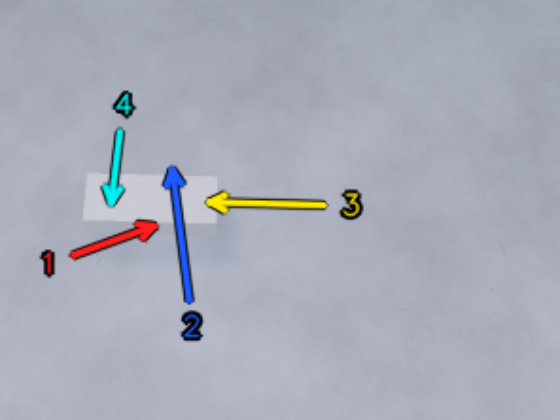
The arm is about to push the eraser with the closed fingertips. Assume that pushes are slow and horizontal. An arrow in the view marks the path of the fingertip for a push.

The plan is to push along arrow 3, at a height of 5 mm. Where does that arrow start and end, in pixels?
From (324, 205) to (209, 202)

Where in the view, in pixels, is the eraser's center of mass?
(151, 204)

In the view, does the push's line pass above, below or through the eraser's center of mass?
Through it

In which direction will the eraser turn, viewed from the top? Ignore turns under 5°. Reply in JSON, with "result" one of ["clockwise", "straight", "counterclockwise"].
{"result": "straight"}
